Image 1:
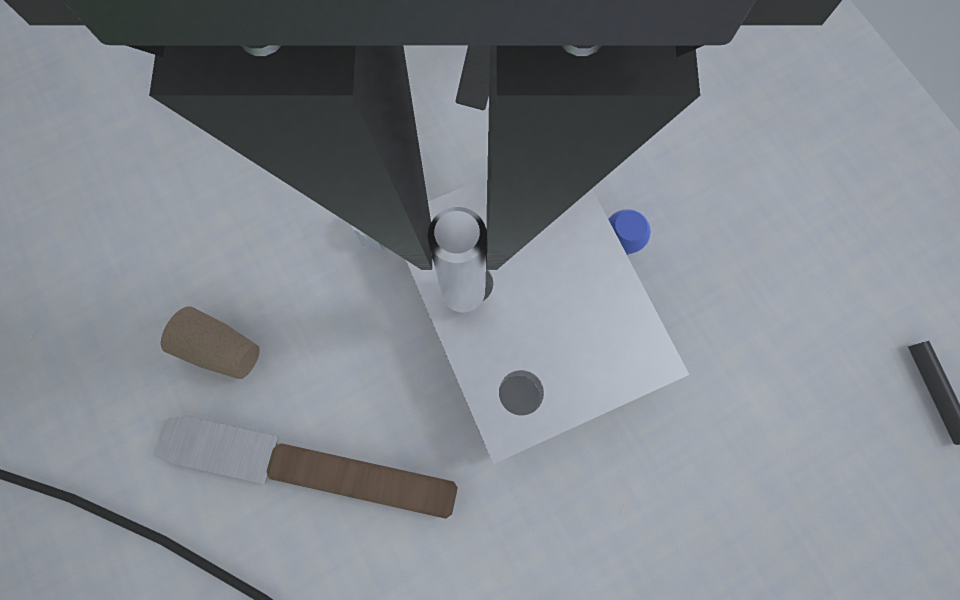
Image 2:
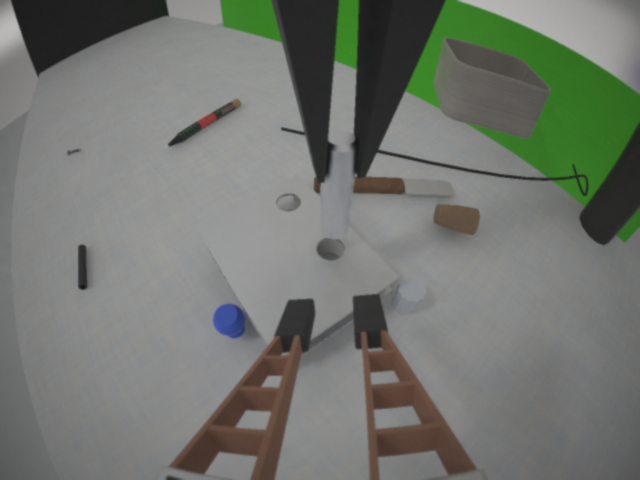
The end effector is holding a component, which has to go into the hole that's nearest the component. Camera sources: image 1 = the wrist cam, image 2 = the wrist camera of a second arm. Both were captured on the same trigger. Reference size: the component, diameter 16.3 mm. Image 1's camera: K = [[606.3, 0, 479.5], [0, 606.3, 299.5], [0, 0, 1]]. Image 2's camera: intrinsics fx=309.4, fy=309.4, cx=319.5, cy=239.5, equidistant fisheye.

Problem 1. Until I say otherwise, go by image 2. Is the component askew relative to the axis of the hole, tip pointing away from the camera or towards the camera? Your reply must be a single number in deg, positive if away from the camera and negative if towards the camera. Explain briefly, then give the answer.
If it were straight, the component would be seen about 39° from end-on
It's seen about 39° from end-on
Its top leans 39 - 39 = 0°
Final answer: 0
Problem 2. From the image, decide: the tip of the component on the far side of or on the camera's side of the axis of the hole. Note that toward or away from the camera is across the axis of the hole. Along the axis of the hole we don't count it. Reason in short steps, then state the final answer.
Image 2: tip at [333, 230], hole at [330, 248]
Image 1: tip at [463, 292], hole at [471, 283]
Let g be the gap along the axis, d the offset away from image 2's camera, and s the offset to the right in image 2
s ≈ 1.1 mm
In image 2 it looks 10.6 mm out along the axis: 0.58 g + 0.82 d = 10.6
In image 1 it looks -3.3 mm out along the axis: 0.27 g - 0.91 d + 0.33 s = -3.3
Solving: g = 8.9 mm, d = 6.7 mm
Final answer: Far side
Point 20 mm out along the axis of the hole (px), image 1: [471, 268]
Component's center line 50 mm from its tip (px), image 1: [458, 248]
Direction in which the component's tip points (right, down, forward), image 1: [0.00, 0.24, 0.97]
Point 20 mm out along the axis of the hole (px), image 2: [332, 226]
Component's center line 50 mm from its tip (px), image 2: [338, 162]
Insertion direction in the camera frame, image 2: [-0.01, 0.60, 0.80]
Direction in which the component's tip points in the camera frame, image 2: [-0.01, 0.60, 0.80]
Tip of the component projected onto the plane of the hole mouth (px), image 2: [333, 239]
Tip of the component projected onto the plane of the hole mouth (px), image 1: [463, 298]
